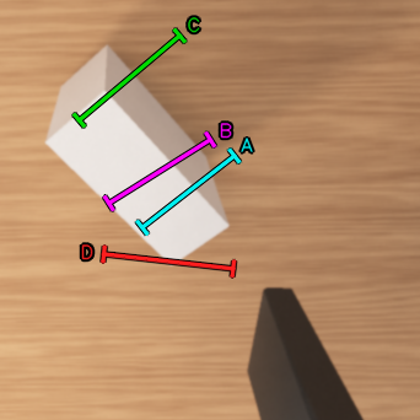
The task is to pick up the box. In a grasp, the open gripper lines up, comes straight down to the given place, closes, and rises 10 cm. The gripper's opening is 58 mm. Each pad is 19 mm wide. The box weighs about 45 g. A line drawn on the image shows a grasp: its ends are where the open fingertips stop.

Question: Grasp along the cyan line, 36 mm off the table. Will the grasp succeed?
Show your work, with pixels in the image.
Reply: Open fingertips: (142, 227) and (234, 155)
Way in: clear.
The fingers overlap it by 36 mm from their tips.
Width at the pads: 31 mm
Once gripped, the pads press on it head-on.
Weight: about 45 g
Center of mass: (138, 150), 35 mm horizontally from the middle of where it's gripped
The pads can hold that.
Answer: Yes.
